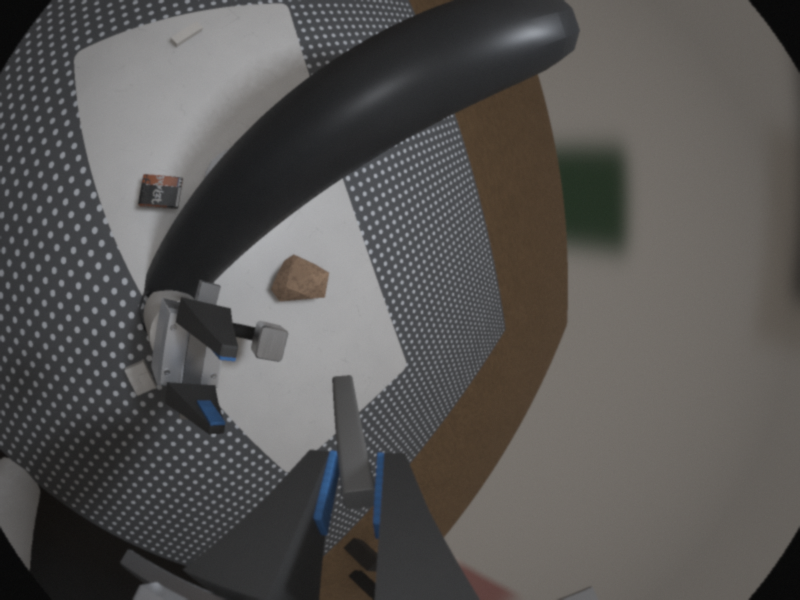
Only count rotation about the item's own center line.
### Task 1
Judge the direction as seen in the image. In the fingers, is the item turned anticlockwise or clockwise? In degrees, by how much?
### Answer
0 degrees
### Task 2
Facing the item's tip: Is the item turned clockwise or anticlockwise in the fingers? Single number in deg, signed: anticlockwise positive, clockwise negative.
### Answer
0
